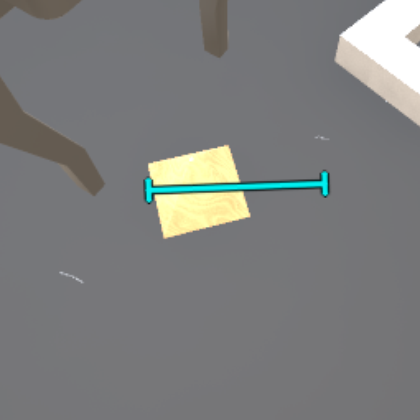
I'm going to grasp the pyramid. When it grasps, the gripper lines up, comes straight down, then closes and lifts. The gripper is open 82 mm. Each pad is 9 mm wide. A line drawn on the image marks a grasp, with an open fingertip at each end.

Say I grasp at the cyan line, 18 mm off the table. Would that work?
No.
